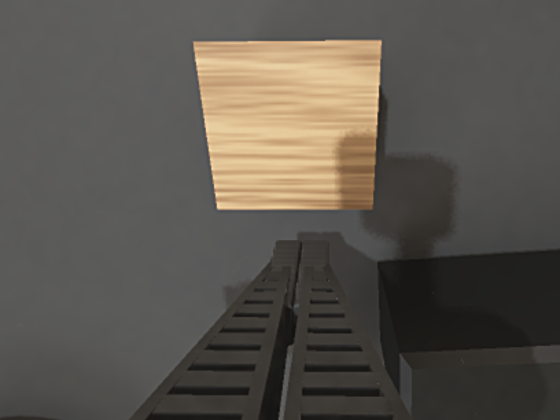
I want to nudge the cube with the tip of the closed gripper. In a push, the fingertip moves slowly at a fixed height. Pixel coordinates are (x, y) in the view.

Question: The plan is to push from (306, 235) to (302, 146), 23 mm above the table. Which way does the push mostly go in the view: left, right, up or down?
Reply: up

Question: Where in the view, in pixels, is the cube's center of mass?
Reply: (299, 117)

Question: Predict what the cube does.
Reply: It slides along with almost no turn.
